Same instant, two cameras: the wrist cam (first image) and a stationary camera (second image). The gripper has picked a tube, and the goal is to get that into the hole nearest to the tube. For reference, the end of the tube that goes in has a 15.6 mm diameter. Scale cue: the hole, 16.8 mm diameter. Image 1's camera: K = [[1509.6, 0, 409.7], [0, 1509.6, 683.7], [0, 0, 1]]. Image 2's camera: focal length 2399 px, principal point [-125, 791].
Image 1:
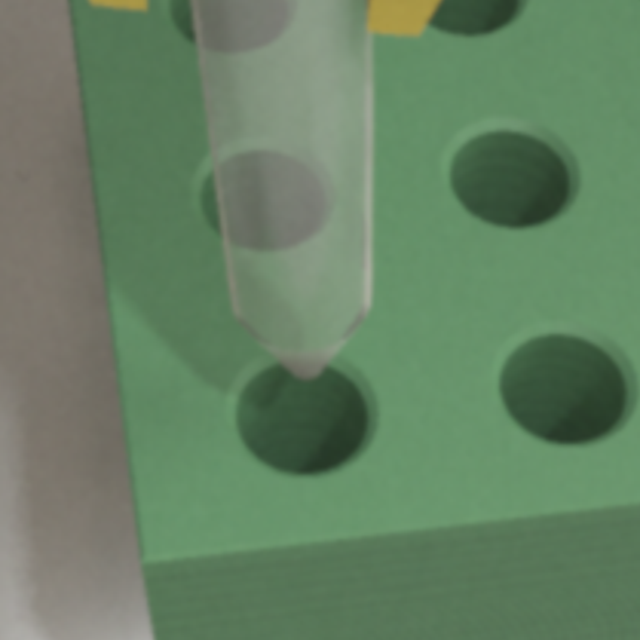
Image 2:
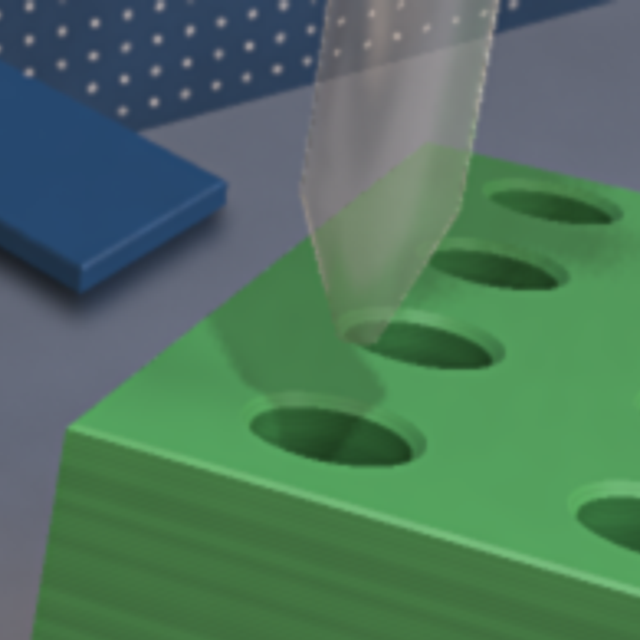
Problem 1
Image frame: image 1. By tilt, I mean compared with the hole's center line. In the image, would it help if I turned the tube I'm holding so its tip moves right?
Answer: No
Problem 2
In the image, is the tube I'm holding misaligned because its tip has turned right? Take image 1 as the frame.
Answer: Yes
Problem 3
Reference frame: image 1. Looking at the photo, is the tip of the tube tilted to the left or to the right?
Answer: To the right.
